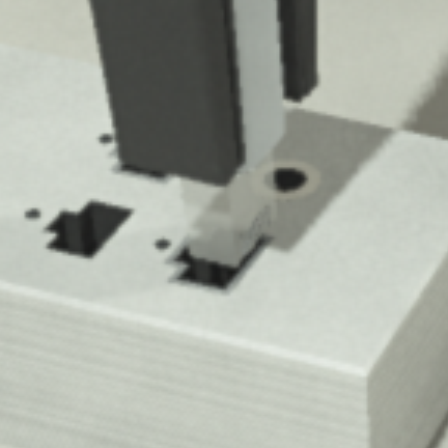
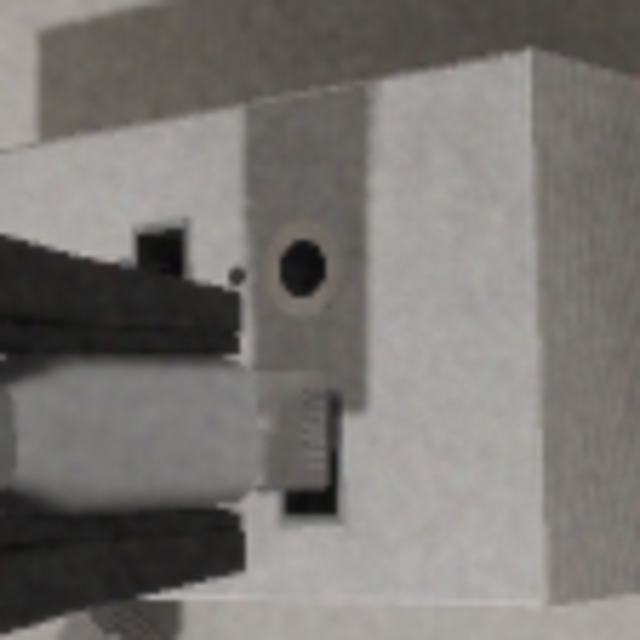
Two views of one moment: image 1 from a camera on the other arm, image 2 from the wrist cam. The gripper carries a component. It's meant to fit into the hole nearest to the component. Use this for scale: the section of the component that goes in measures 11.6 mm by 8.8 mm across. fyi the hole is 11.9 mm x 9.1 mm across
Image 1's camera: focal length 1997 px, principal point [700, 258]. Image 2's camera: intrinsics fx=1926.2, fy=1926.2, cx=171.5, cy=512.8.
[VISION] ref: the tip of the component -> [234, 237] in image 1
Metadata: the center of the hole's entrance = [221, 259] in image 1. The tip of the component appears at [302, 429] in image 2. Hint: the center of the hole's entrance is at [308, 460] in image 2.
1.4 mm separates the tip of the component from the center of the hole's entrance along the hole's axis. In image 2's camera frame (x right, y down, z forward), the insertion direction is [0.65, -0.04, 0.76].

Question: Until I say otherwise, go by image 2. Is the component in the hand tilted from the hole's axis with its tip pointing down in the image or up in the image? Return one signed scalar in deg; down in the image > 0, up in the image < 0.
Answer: -0.5

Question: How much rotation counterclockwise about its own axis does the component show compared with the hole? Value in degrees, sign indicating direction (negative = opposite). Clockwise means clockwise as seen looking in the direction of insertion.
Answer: -1.8

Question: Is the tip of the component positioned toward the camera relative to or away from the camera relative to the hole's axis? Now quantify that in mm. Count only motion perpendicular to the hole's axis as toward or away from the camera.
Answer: toward, 0.3 mm
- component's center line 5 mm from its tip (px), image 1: [231, 207]
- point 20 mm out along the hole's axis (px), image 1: [209, 131]
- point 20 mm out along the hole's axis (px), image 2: [181, 463]
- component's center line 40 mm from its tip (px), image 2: [21, 435]
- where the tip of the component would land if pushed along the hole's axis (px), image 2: [310, 428]
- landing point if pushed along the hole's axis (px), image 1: [235, 246]
